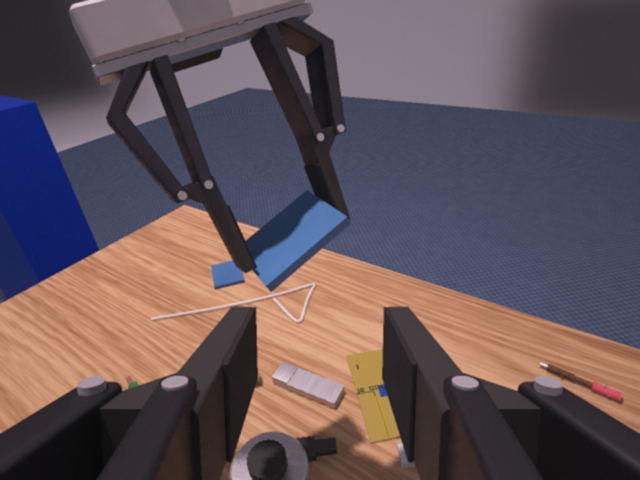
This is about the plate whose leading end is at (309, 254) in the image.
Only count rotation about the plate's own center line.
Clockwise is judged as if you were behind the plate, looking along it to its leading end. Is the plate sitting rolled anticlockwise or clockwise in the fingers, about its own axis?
clockwise
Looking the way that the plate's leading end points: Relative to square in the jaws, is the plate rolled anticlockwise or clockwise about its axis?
clockwise
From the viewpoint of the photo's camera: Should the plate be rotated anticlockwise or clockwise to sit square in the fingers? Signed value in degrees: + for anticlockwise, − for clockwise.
-16
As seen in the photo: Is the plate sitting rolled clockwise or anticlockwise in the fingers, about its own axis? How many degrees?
16 degrees anticlockwise
